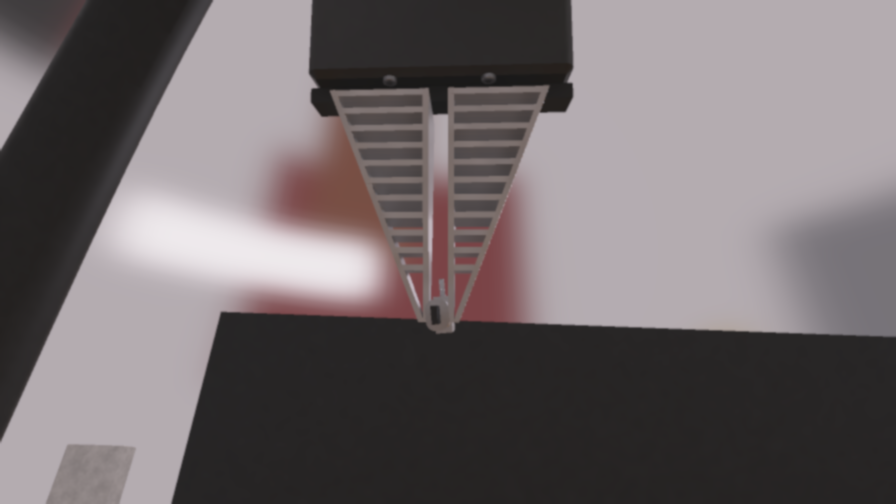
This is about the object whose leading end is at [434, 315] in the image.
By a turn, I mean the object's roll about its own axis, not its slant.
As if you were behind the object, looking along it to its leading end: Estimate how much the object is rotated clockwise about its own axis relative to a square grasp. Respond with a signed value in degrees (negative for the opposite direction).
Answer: 5
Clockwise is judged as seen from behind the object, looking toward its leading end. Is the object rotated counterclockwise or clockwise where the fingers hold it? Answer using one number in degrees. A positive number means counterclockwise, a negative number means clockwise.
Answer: -5
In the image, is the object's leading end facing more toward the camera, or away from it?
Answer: toward
